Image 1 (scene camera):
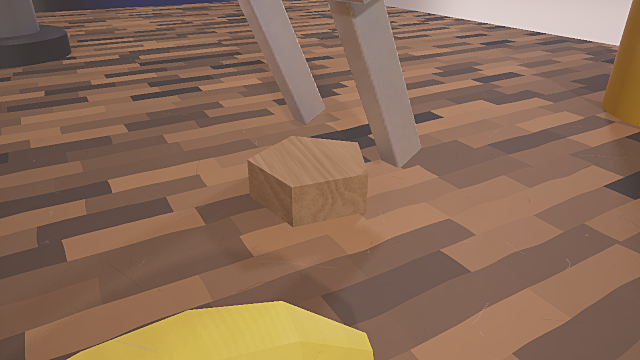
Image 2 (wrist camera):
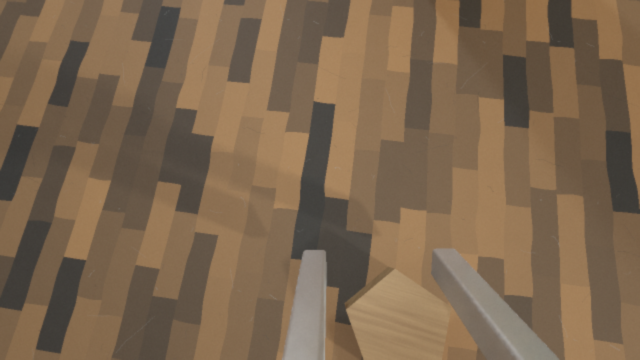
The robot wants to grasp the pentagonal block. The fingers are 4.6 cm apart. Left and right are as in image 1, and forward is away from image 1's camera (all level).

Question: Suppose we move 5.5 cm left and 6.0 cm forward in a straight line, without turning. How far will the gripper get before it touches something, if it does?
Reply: About 1.0 cm
